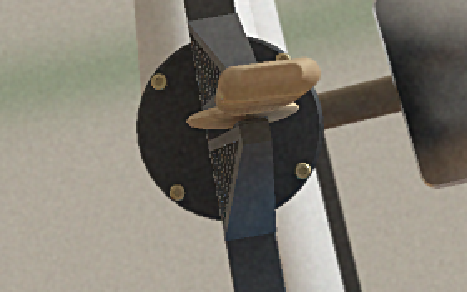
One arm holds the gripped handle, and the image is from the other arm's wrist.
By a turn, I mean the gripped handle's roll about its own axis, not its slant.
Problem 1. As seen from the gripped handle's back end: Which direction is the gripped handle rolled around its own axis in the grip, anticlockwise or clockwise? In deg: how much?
anticlockwise, 2°
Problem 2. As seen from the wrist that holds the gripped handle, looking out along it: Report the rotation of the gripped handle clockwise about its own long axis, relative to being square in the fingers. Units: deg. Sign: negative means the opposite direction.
-2
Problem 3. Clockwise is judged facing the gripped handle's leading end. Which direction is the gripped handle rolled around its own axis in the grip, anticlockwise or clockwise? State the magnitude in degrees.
clockwise, 2°
